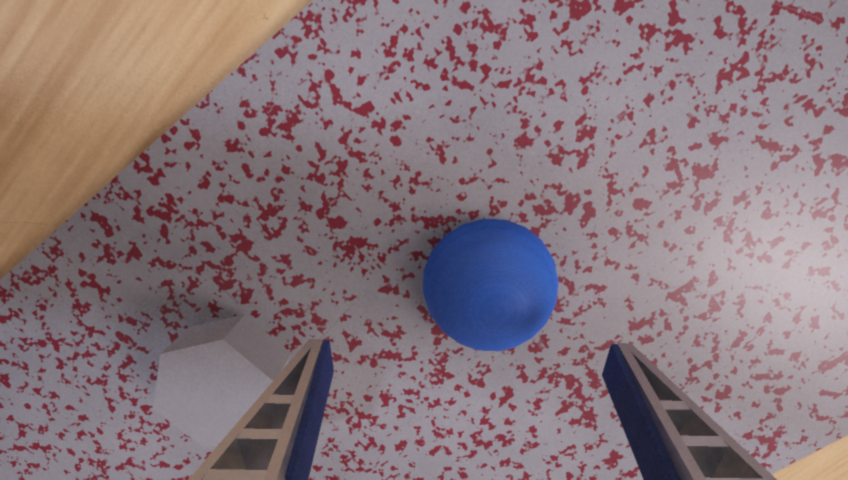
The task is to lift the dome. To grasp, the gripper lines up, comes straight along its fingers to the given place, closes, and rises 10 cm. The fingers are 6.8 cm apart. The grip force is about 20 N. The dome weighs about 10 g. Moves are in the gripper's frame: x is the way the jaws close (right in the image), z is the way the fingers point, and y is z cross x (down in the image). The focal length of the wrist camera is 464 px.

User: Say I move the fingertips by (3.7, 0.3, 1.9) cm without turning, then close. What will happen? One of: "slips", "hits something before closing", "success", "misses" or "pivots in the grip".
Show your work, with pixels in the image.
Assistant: Open fingertips: (473, 317) and (711, 320)
Their height above the table: 1.0 cm
Way in: a finger hits the dome at (474, 325).
Answer: hits something before closing

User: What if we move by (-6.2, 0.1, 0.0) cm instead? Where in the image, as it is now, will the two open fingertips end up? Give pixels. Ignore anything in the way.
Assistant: (87, 354) and (356, 358)

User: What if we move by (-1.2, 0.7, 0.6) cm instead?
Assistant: (295, 356) and (549, 360)
